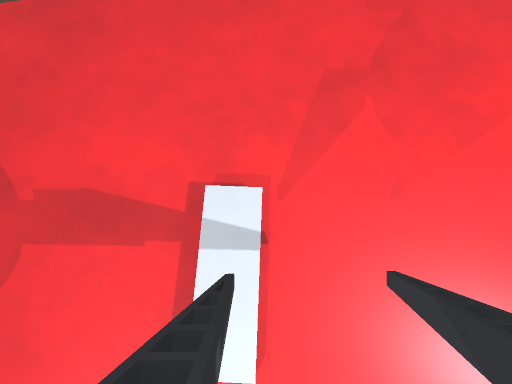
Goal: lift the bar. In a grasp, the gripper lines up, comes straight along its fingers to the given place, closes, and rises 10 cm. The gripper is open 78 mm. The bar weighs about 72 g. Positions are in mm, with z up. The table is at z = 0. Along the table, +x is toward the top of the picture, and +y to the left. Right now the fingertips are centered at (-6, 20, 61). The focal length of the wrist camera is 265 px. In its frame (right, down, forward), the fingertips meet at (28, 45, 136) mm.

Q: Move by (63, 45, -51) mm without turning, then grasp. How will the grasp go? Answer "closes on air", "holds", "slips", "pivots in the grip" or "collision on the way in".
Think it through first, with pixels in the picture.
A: Open fingertips: (183, 194) and (284, 192)
Their height above the table: 11 mm
Way in: clear.
The fingers overlap it by 6 mm from their tips.
Width at the pads: 43 mm
Once gripped, the pads press on it head-on.
Weight: about 72 g
Center of mass: (228, 273)
The pads can hold that.
Answer: holds
